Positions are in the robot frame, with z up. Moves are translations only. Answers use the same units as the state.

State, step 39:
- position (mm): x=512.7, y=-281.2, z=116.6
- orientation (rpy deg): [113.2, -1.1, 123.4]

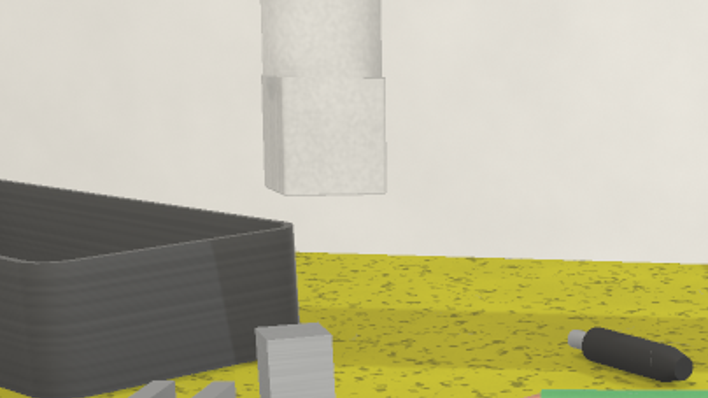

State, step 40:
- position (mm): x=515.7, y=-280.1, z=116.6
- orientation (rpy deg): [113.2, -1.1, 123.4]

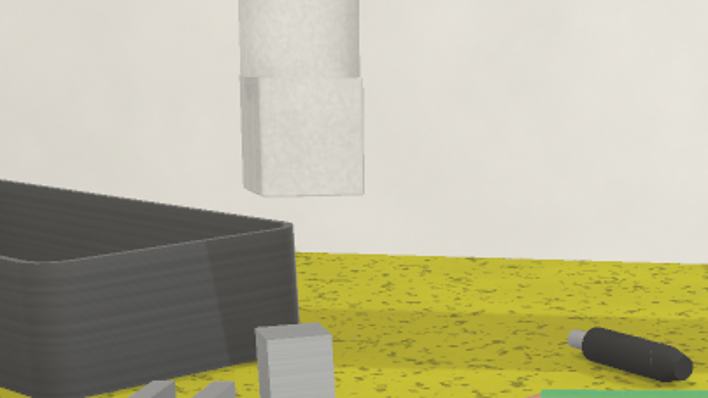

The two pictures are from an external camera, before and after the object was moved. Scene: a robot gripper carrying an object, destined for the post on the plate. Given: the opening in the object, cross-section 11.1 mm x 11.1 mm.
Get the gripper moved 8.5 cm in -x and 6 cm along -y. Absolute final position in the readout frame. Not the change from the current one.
x=430.7, y=-340.1, z=116.6
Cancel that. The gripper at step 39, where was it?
x=512.7, y=-281.2, z=116.6
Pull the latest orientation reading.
[113.2, -1.1, 123.4]
